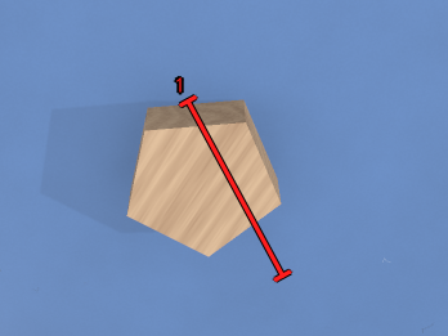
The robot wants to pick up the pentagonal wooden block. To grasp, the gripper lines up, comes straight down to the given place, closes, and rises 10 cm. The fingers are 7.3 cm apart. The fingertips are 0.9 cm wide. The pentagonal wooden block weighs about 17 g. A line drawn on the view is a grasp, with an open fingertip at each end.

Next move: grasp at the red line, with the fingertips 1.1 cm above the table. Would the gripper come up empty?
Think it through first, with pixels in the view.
Open fingertips: [187, 101] and [282, 275]
Way in: clear.
The fingers overlap it by 0.6 cm from their tips.
Width at the pads: 4.1 cm
Once gripped, the pads press on it about 20° from head-on.
Weight: about 17 g
Center of mass: [201, 175], 0.8 cm horizontally from the middle of where it's gripped
The pads can hold that.
Answer: No
